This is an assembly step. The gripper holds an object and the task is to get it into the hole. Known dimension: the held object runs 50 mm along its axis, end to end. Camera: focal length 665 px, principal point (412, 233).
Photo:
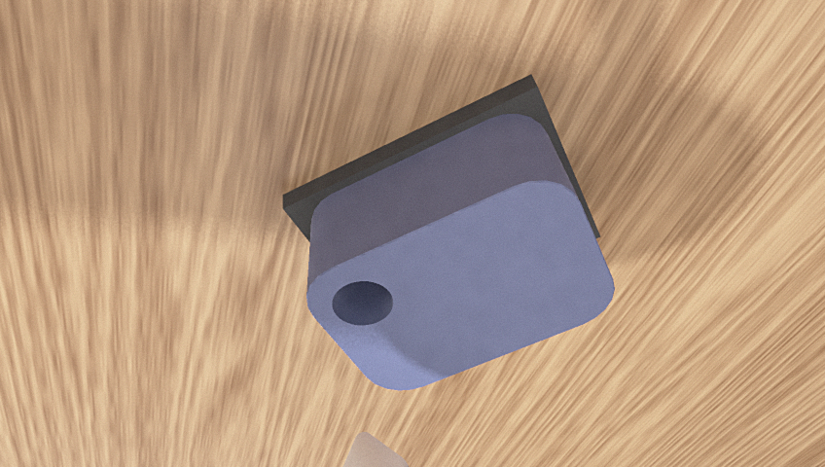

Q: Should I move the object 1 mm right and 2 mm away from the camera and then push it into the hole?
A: No. That move goes the wrong way. Swing the object's rear end 8.5° left and 17.2° away from the camera, pivoting on its tip. Move the object 1 mm right and 2 mm towards the camera. Then guide it straight in.
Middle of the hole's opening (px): (362, 303)
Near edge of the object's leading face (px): (362, 432)
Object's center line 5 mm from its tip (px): (367, 455)
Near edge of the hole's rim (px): (362, 281)
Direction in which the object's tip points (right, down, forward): [-0.23, -0.35, 0.91]
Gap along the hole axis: 36 mm
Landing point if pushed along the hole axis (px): (359, 310)
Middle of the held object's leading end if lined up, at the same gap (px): (366, 432)
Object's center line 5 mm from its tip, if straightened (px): (363, 461)
